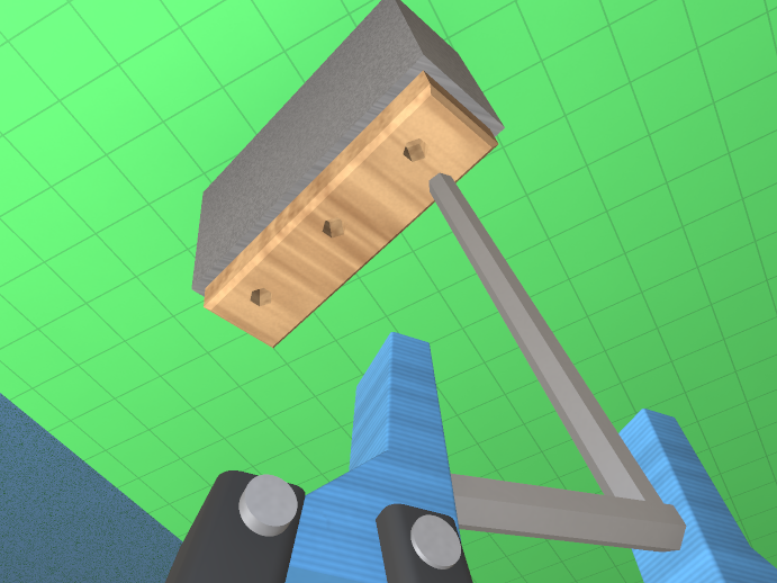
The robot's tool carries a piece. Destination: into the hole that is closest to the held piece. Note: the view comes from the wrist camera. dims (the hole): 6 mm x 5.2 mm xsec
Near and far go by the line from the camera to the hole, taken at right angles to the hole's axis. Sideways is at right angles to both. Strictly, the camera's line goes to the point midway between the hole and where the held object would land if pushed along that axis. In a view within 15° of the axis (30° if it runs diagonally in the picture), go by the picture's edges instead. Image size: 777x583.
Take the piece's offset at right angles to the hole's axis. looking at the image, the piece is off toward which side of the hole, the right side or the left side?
the right side
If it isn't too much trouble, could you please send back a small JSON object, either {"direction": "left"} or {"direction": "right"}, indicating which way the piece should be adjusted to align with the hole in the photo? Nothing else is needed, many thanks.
{"direction": "left"}
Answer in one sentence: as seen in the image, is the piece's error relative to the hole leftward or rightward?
Its error is rightward.
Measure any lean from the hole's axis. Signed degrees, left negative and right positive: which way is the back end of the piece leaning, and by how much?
+5°
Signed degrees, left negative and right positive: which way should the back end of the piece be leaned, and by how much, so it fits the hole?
-5°
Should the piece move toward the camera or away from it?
toward
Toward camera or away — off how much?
3.1 mm away from the camera.
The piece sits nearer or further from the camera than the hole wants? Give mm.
Further, 3.1 mm.
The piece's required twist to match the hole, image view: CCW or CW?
CW
